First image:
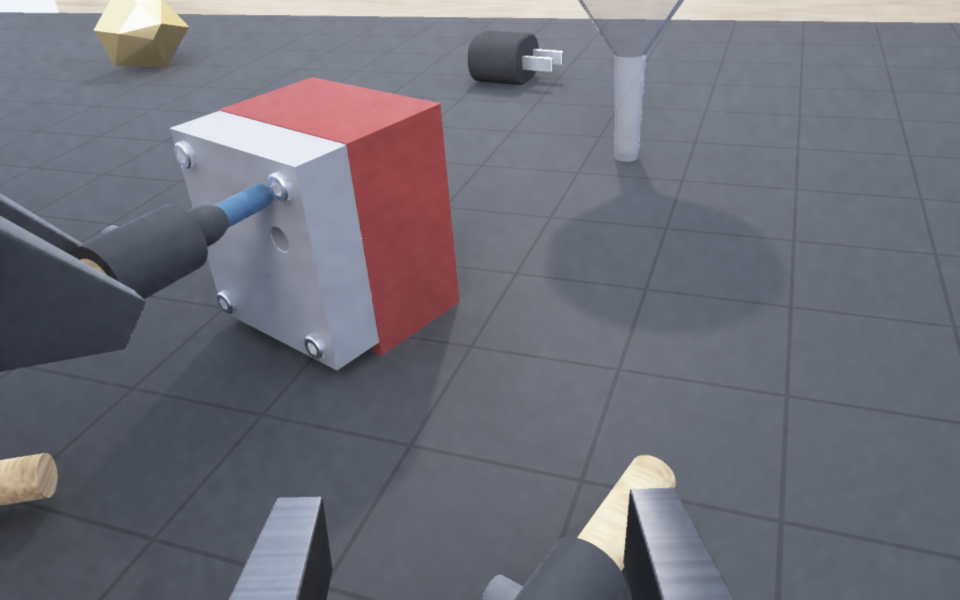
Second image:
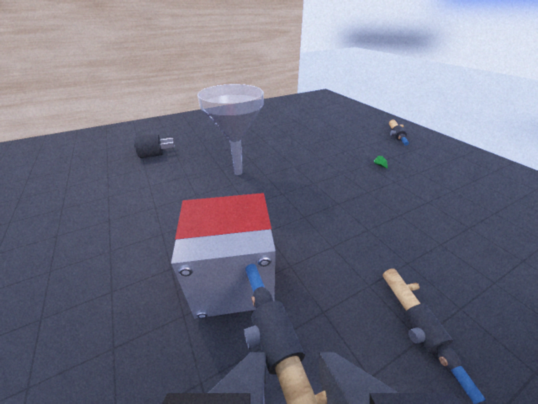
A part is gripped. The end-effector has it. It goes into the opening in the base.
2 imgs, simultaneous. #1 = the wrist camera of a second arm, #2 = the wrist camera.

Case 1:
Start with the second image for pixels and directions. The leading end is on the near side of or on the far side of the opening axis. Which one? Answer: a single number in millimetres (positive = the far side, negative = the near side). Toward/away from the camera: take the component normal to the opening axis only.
-12
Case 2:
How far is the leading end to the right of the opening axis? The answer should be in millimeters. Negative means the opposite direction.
0
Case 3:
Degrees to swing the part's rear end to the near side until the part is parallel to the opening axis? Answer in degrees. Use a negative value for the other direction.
-3
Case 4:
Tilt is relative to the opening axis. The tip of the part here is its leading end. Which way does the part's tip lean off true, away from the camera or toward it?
Away
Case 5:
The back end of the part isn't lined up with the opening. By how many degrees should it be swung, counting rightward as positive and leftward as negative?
-12°
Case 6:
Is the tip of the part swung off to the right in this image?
No.
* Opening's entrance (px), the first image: (279, 239)
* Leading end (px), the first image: (263, 194)
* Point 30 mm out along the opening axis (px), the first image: (164, 297)
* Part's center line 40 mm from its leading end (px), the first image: (115, 271)
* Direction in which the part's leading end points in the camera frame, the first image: [0.46, -0.45, 0.76]
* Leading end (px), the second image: (250, 267)
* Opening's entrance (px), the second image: (252, 278)
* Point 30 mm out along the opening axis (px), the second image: (259, 339)
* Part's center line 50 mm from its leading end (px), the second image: (293, 380)
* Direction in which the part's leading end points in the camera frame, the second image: [-0.35, -0.56, 0.76]
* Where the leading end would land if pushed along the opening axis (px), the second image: (250, 265)
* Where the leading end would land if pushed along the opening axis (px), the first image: (267, 193)
